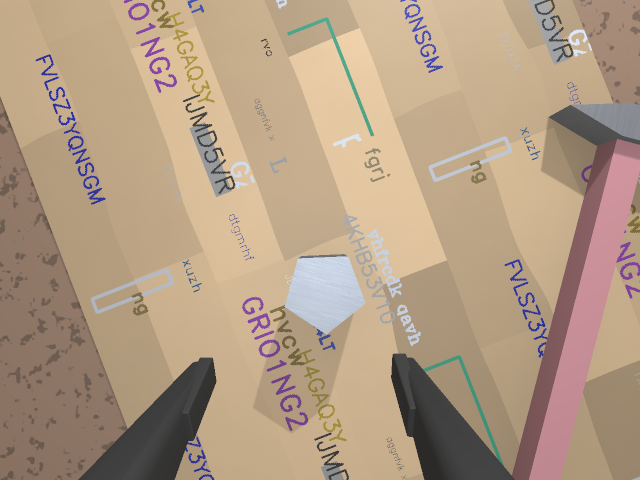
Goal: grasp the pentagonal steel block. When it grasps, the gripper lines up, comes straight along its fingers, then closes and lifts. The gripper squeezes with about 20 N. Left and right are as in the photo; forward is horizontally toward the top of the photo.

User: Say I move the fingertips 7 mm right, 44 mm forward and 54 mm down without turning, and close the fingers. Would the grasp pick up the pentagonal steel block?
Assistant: Yes.

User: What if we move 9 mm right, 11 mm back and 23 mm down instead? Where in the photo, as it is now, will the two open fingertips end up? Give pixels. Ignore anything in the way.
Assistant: (245, 374) and (400, 371)

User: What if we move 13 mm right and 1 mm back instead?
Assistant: (242, 372) and (418, 368)

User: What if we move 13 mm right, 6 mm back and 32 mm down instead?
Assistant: (254, 360) and (402, 357)

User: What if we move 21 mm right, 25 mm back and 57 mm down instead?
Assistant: (276, 376) and (407, 373)

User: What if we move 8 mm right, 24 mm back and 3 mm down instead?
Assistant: (234, 418) and (407, 414)

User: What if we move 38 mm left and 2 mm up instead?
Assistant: (132, 370) and (310, 367)

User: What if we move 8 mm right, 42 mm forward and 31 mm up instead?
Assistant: (210, 288) and (427, 283)
